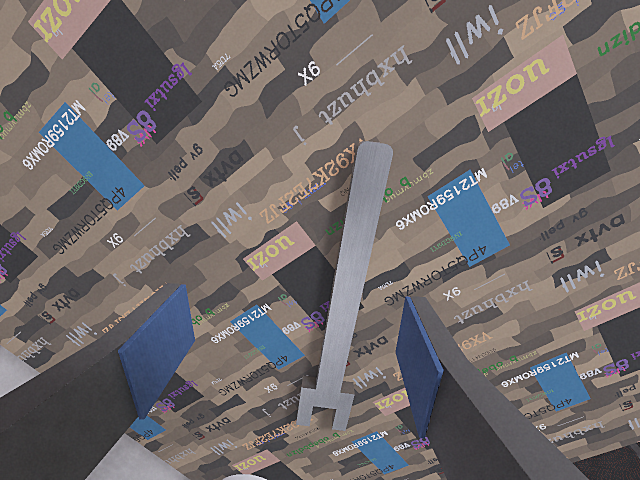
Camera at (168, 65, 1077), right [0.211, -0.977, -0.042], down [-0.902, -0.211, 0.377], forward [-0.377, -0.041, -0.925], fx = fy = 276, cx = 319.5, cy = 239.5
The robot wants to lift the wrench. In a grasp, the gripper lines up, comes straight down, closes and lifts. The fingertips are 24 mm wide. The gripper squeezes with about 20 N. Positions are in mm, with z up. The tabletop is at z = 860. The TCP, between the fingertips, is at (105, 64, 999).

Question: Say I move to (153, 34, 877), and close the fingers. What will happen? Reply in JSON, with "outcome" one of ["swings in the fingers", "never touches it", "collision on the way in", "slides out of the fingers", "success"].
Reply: {"outcome": "never touches it"}

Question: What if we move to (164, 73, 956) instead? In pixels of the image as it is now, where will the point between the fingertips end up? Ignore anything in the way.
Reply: (310, 135)

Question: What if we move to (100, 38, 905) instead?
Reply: (348, 244)

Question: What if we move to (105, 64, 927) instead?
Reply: (310, 240)

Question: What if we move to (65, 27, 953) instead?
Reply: (355, 335)
